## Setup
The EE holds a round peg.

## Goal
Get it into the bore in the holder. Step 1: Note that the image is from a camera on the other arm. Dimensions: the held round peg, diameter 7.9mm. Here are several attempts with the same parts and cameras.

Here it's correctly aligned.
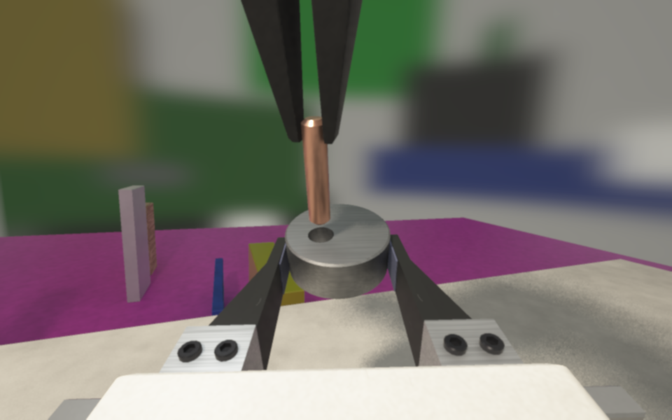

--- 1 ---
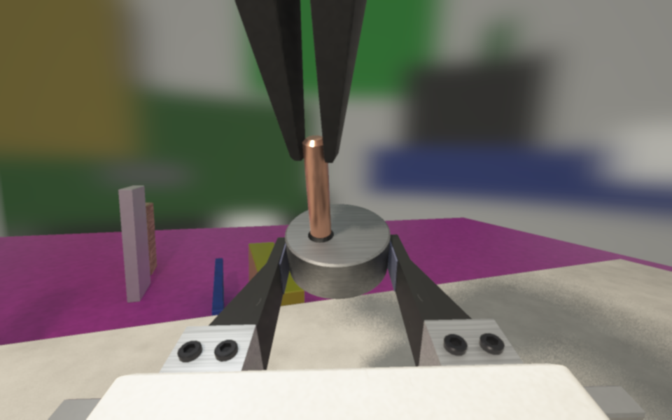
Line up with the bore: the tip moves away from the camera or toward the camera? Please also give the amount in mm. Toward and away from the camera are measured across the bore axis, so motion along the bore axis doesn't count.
Away, 0.1 mm

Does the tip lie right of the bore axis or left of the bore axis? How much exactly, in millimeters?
Right, 0.1 mm

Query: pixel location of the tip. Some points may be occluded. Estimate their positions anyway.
[321, 234]

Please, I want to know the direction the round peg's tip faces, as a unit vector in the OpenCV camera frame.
[0.03, 0.85, 0.53]

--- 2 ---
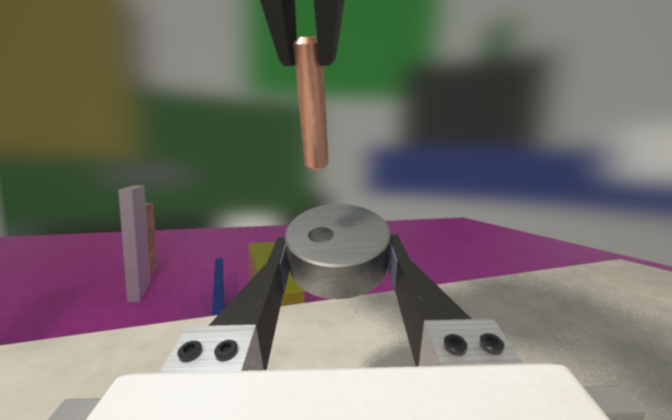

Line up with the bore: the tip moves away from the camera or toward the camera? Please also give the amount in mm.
Toward, 0.4 mm

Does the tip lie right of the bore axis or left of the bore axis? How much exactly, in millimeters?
Right, 0.1 mm

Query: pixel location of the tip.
[316, 167]

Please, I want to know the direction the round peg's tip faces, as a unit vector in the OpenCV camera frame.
[0.03, 0.85, 0.53]

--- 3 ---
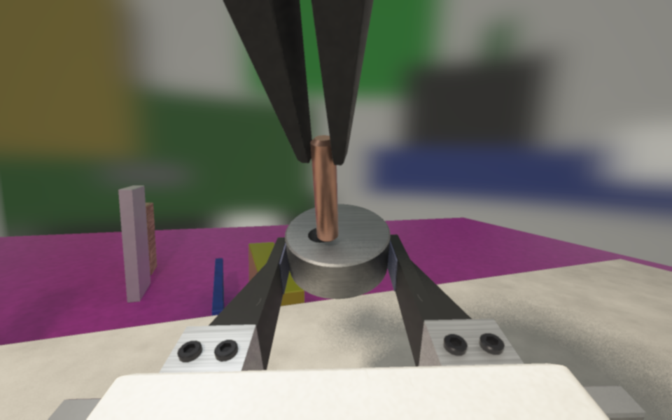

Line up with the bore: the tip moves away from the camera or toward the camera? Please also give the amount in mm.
Away, 3.7 mm

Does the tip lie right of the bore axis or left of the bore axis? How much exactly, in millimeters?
Right, 2.5 mm

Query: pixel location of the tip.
[327, 237]

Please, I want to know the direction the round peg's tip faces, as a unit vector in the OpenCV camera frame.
[0.02, 0.85, 0.53]
